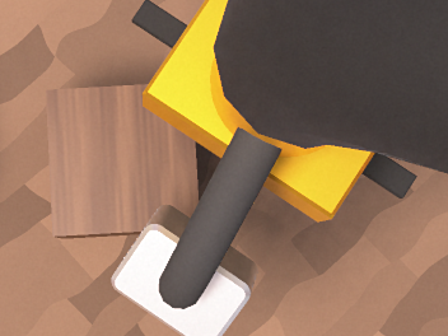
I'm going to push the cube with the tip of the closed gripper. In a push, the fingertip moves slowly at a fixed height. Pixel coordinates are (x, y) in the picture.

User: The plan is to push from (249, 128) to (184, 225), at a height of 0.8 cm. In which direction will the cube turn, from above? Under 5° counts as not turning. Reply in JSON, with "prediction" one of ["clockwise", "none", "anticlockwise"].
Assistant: {"prediction": "clockwise"}
